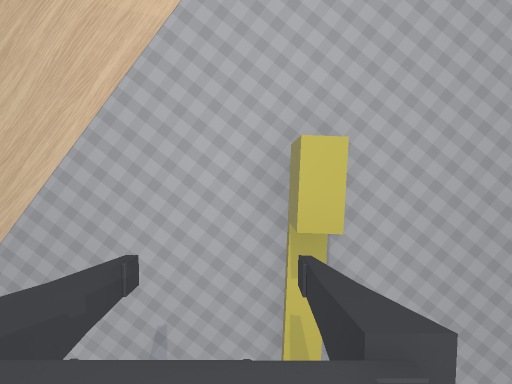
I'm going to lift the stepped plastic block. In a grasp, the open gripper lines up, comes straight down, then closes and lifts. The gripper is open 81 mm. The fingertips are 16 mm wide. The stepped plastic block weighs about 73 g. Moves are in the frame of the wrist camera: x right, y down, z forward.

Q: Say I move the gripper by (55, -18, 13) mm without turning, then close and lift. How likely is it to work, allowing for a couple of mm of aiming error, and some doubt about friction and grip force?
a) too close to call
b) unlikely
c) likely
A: c
